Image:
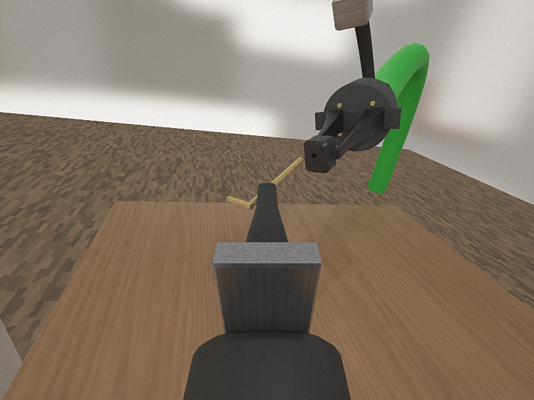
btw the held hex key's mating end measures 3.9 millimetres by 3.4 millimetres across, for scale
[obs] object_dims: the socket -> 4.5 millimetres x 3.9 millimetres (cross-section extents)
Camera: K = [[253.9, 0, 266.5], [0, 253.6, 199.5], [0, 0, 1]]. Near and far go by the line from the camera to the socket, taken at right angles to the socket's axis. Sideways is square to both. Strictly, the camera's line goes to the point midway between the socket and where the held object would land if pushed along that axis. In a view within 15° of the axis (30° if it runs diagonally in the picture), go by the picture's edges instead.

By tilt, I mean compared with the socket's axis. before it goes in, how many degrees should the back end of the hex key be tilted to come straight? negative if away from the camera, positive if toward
+11°
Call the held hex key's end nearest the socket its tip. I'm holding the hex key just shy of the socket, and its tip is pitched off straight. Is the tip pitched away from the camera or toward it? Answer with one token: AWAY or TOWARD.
TOWARD
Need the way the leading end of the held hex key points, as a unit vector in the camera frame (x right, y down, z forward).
[0.62, -0.58, 0.52]
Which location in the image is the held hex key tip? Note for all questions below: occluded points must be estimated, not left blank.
[301, 159]
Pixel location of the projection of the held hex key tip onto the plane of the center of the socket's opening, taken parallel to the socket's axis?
[308, 154]
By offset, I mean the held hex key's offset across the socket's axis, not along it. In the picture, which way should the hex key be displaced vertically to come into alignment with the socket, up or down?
Down
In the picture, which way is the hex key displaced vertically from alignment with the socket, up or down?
Up
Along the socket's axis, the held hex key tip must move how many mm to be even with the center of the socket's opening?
10.8 mm
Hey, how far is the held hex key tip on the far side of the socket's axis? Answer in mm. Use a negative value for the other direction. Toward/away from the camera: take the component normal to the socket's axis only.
3.1
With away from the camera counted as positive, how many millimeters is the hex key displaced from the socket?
3.1 mm
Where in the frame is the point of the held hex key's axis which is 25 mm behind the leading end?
[280, 178]
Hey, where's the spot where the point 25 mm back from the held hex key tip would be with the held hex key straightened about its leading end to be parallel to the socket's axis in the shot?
[282, 172]
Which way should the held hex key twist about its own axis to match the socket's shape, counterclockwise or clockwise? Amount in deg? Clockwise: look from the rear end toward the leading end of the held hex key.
Can't tell exactly from this view: somewhere between 19 degrees clockwise and 32 degrees counterclockwise. I'd look again from closer, or from another side.
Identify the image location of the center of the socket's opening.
[313, 155]
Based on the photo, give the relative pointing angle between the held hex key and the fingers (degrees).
41 degrees
